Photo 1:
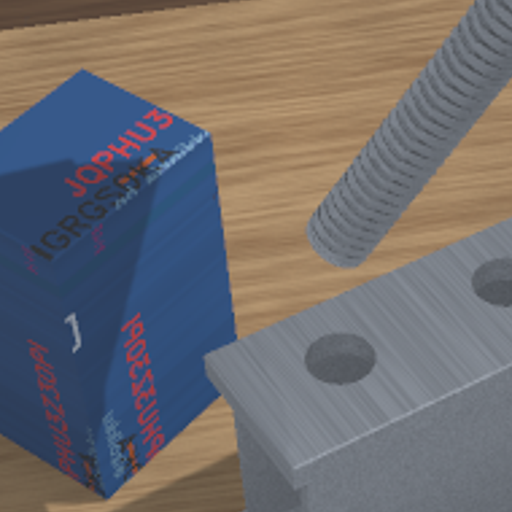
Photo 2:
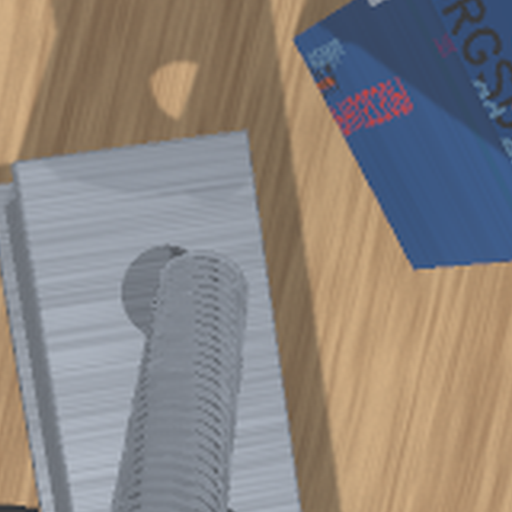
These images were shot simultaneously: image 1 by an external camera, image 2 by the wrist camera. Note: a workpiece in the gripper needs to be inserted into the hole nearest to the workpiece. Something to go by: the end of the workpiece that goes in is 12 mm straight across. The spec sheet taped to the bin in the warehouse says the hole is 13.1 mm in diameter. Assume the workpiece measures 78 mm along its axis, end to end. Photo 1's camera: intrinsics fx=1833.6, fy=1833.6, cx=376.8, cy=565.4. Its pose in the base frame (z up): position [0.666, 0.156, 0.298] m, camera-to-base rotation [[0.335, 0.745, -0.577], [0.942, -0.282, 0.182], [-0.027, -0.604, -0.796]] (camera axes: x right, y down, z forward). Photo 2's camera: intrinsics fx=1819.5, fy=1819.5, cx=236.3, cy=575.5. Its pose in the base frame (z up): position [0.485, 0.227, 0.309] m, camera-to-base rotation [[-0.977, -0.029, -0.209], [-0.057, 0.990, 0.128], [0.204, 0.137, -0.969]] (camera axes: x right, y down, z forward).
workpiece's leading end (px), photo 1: [334, 242]
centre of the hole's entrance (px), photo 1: [340, 358]
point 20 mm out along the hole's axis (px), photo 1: [335, 278]
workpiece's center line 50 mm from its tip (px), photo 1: [495, 37]
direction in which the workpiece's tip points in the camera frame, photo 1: [-0.50, 0.50, 0.71]
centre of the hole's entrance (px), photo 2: [167, 292]
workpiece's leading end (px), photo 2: [202, 290]
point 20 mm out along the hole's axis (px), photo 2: [193, 290]
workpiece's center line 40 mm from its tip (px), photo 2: [176, 464]
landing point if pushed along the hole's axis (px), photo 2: [164, 293]
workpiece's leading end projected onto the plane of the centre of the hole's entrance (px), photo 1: [341, 359]
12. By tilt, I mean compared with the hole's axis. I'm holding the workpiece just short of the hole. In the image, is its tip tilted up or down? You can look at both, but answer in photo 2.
Up
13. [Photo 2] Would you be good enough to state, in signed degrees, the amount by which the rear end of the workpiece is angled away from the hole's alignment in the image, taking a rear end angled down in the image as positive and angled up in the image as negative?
+28°
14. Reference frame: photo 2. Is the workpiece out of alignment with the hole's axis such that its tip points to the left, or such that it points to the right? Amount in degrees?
right, 14°
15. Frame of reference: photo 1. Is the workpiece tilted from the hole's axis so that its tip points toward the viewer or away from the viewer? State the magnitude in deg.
away, 4°
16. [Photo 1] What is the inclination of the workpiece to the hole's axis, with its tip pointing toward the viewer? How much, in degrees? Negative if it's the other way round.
-4
